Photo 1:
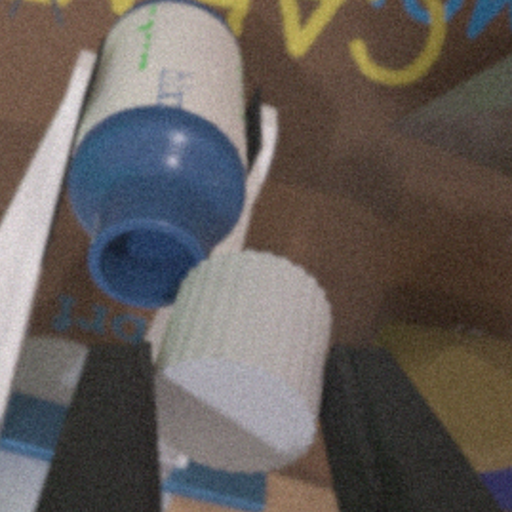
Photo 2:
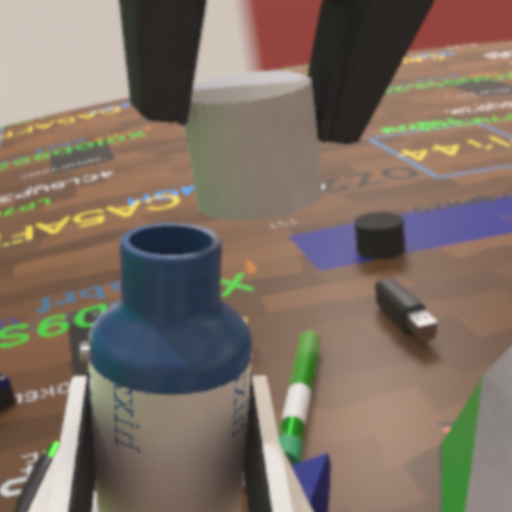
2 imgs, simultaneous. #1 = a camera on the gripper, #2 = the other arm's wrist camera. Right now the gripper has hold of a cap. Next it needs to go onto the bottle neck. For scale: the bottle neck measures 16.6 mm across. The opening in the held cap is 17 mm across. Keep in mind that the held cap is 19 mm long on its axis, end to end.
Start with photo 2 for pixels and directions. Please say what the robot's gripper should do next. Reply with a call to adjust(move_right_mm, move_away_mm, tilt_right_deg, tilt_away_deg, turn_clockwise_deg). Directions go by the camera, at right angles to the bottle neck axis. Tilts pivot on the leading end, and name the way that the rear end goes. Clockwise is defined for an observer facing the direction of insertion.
adjust(-14.2, -4.3, 10, 2, 0)
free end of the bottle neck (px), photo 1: (147, 267)
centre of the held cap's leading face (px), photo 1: (254, 311)
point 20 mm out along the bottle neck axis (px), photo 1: (132, 378)
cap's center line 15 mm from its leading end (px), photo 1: (233, 396)
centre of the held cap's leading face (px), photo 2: (259, 196)
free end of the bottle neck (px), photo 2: (170, 239)
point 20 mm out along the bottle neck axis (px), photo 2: (171, 118)
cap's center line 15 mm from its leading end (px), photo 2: (248, 108)
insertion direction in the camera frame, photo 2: [0.00, 0.83, 0.55]
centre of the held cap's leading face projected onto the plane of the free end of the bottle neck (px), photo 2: (257, 233)
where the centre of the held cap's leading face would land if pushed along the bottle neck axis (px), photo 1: (253, 279)

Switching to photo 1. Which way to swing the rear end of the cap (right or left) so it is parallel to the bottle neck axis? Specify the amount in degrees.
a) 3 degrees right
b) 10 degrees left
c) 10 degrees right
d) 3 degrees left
c
